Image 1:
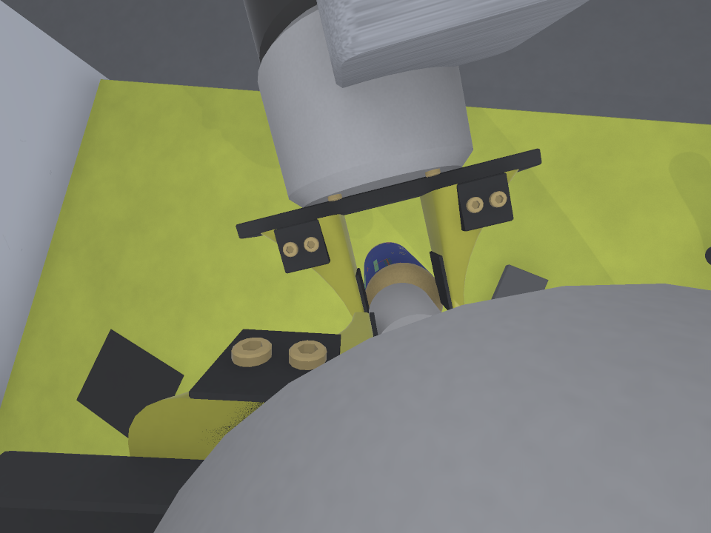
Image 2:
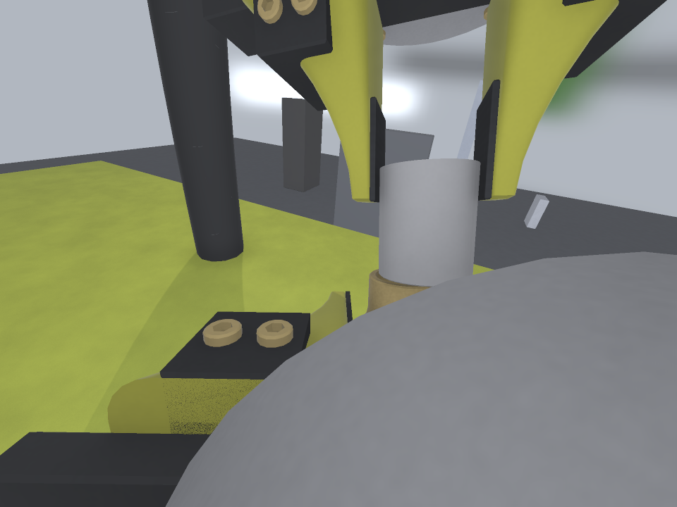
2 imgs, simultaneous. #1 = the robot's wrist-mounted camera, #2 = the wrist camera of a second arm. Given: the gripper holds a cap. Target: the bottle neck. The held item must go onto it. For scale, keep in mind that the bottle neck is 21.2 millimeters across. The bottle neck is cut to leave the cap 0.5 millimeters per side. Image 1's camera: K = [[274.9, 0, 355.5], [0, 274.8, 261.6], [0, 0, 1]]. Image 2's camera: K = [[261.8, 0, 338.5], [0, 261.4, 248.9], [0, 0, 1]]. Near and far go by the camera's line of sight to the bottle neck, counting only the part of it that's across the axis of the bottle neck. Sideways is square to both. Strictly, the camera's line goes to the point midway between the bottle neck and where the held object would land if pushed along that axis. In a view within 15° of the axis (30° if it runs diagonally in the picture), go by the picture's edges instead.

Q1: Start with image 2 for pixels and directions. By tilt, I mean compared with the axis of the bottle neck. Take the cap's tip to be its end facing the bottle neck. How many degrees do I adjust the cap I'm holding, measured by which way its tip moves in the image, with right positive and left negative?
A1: -2°
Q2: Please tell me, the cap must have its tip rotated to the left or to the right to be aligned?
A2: To the left.
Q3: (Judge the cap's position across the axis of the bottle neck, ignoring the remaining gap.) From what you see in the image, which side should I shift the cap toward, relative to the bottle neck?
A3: The left
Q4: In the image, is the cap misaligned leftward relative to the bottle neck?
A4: No
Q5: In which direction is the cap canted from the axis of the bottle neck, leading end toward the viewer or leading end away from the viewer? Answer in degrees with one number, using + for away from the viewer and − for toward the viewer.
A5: -1
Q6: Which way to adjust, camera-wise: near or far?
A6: Far.
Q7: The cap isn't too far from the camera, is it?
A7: No, it isn't.
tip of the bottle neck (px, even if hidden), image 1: (412, 325)
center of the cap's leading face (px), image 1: (401, 313)
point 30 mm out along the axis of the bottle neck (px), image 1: (430, 369)
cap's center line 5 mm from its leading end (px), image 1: (403, 319)
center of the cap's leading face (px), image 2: (423, 274)
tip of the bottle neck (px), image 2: (403, 275)
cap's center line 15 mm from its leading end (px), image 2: (425, 220)
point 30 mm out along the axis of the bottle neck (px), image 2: (410, 174)
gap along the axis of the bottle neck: 2.6 mm
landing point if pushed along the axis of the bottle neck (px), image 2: (422, 283)
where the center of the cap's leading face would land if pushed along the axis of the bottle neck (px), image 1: (400, 311)
